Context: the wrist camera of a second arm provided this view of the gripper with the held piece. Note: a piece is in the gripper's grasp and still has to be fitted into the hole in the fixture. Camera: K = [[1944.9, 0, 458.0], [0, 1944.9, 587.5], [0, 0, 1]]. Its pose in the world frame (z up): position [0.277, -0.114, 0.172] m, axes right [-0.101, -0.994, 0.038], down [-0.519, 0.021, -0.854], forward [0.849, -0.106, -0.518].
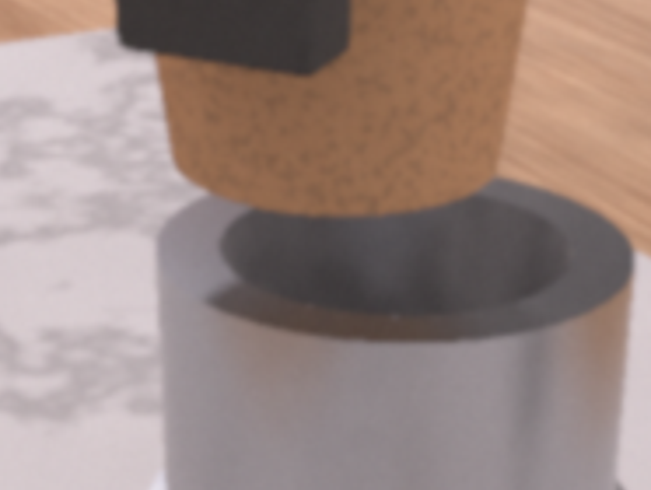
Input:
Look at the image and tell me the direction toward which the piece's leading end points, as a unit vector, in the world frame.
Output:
[0.02, 0.00, -1.00]
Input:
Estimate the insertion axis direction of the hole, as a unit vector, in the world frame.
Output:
[0.00, 0.00, -1.00]
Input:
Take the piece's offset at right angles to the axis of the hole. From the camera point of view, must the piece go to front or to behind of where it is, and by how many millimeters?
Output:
To behind, 4 mm
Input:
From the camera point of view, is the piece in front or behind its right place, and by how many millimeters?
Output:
In front, 4 mm
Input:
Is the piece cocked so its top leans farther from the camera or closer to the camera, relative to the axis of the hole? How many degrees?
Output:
closer, 1°
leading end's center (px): (336, 154)
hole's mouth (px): (396, 245)
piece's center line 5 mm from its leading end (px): (336, 97)
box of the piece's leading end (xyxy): [171, 101, 497, 215]
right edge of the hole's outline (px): (572, 249)
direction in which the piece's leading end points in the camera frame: [-0.04, 0.84, 0.54]
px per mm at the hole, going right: 11.1
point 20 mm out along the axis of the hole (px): (401, 22)
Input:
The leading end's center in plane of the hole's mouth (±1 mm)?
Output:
no
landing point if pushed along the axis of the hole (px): (335, 262)
